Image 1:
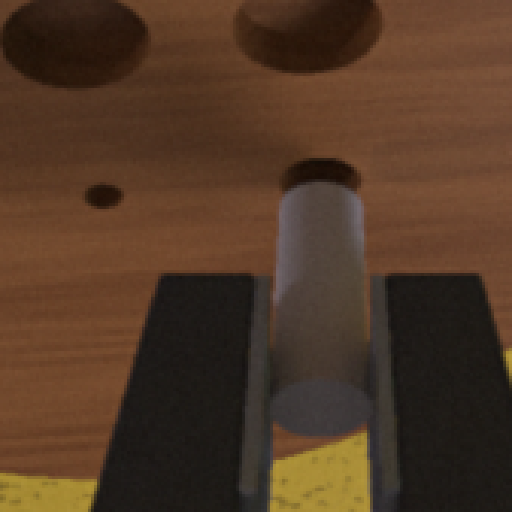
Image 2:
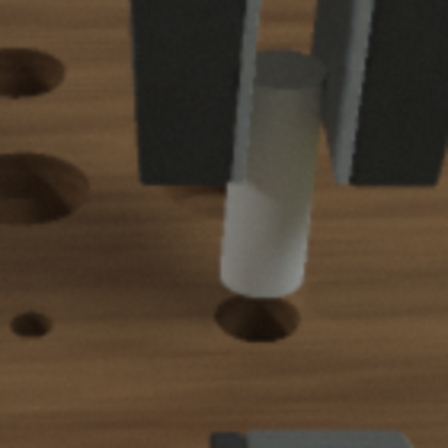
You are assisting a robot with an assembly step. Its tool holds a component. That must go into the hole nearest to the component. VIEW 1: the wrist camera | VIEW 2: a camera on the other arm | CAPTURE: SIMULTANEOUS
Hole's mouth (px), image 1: [320, 182]
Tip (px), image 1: [320, 207]
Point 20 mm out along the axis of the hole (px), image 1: [324, 339]
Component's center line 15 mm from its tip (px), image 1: [320, 320]
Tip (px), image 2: [261, 275]
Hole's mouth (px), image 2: [257, 317]
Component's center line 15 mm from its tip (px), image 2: [274, 152]
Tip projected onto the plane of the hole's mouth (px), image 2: [256, 310]
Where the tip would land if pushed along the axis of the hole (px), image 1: [319, 174]

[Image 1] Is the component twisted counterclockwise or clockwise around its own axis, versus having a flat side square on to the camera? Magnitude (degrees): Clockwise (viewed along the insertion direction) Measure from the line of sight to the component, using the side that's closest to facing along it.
0 degrees

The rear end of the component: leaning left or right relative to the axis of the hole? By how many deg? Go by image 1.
Left, 1 degree

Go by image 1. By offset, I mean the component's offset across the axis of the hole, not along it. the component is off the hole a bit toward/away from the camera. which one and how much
toward, 0.9 mm

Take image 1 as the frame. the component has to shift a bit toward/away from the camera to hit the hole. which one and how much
away, 0.9 mm

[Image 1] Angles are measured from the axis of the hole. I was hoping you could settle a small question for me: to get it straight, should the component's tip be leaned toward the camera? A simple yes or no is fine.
Yes

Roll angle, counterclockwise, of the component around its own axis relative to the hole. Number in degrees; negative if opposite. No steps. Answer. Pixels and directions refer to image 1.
-4
